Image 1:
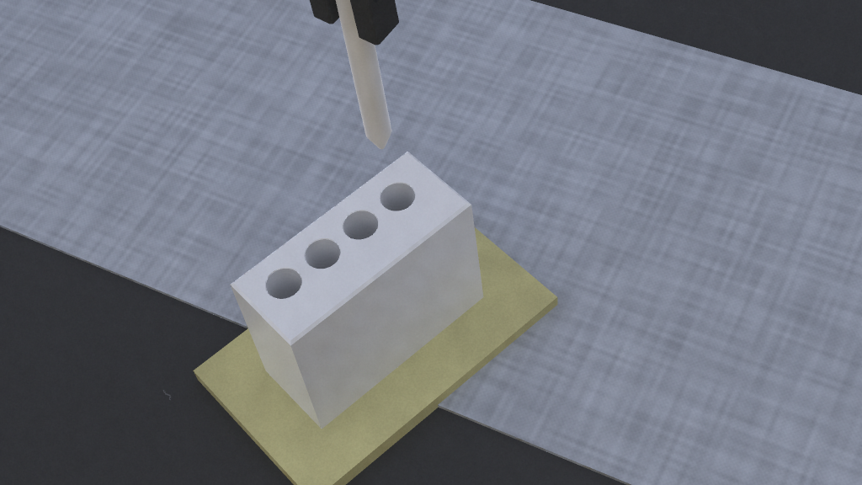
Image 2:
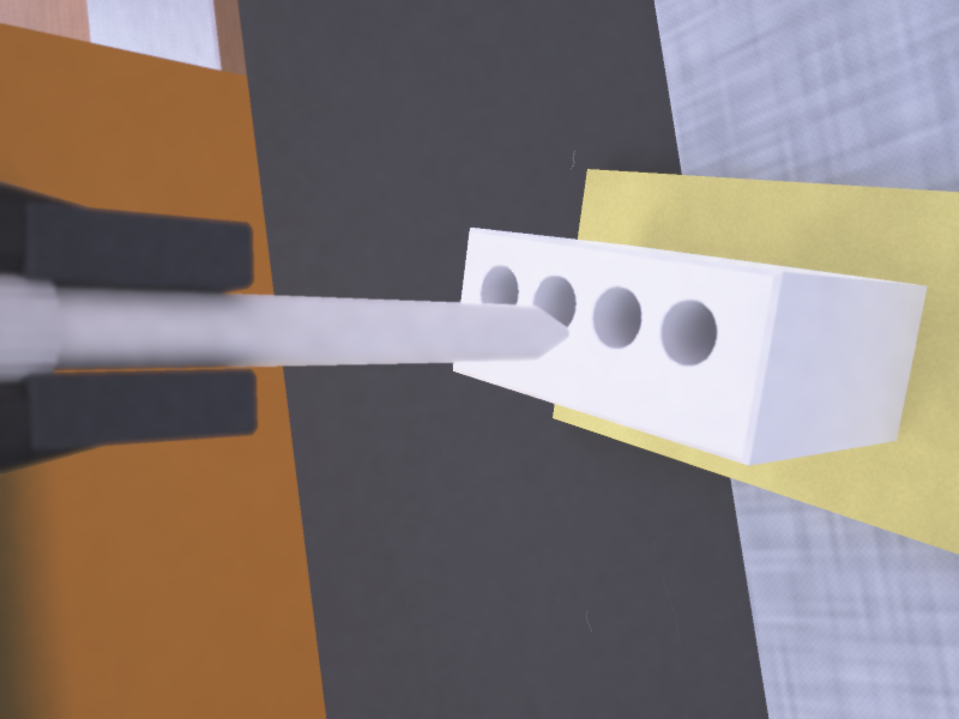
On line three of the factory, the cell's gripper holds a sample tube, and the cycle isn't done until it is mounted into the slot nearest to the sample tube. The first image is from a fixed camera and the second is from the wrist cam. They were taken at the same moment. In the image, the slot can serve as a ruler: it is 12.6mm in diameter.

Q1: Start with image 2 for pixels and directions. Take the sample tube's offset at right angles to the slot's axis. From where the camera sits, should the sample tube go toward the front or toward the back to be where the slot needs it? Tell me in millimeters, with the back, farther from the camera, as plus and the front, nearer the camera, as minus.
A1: -3 mm
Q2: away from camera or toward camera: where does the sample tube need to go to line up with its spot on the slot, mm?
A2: toward camera, 3 mm
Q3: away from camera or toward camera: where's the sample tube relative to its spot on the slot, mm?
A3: away from camera, 3 mm
